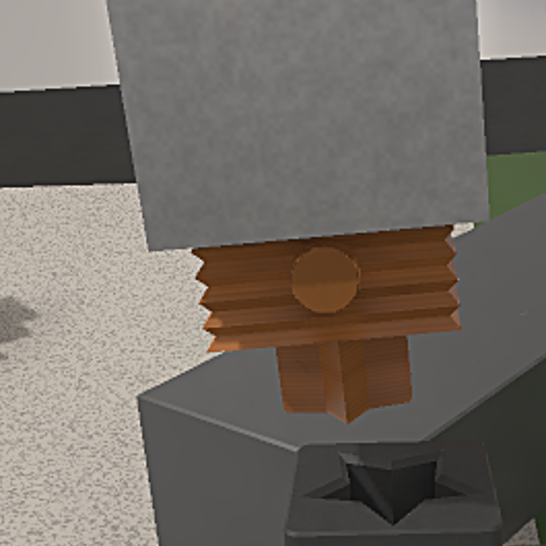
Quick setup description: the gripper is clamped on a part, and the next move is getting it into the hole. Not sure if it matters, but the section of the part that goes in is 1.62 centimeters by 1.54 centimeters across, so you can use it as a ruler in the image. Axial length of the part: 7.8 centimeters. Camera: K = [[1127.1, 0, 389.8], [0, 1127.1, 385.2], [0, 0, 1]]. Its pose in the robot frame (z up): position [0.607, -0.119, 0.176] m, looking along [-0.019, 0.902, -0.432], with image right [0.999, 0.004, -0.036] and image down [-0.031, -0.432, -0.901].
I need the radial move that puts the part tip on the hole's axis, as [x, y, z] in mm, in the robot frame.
[5.2, -0.7, 0.0]
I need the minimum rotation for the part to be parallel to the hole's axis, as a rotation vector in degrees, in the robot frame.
[0, 4, 0]
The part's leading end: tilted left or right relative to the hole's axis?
Right
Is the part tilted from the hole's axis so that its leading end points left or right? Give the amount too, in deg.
4° right
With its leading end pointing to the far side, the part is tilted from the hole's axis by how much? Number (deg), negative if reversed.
0
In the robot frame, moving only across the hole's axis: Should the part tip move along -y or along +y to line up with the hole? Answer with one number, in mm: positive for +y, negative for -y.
-0.7
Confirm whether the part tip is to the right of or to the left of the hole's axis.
Left
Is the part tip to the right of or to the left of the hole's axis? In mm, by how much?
5.2 mm left
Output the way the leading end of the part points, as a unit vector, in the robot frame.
[0.06, -0.09, -0.99]
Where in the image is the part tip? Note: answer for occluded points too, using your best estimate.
[349, 400]
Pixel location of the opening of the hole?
[392, 482]
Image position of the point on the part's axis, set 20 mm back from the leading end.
[332, 247]
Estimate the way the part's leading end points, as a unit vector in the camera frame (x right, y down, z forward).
[0.09, 0.93, 0.35]
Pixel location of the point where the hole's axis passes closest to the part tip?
[390, 401]
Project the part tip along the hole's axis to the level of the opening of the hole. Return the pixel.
[352, 480]
